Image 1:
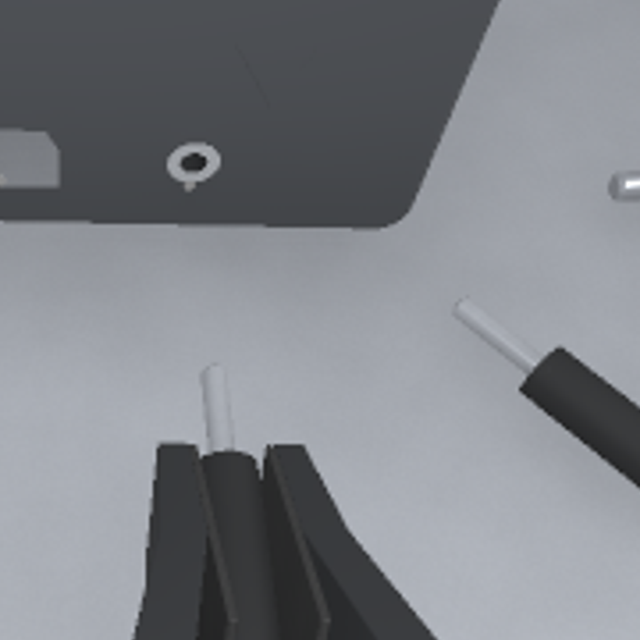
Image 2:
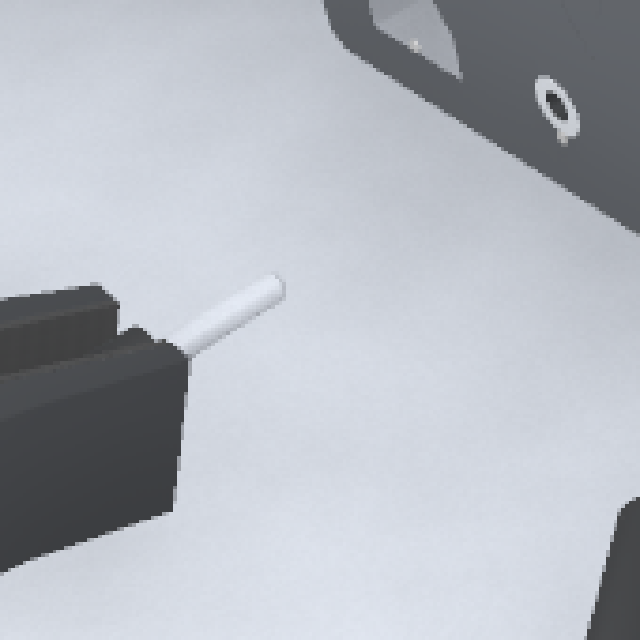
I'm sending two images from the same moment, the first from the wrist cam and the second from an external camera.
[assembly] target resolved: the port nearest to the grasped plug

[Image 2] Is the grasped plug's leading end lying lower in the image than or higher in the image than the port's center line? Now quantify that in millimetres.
lower, 0.4 mm

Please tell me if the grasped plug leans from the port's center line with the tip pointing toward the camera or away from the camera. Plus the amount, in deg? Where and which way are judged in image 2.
0°
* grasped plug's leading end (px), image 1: [213, 370]
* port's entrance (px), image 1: [193, 163]
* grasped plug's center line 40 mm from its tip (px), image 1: [238, 604]
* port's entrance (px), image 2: [557, 106]
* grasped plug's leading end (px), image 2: [280, 283]
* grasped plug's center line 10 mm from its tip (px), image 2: [211, 325]
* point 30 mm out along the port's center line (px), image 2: [372, 221]
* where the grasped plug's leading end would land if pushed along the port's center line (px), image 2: [556, 110]
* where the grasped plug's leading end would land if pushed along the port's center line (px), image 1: [191, 166]
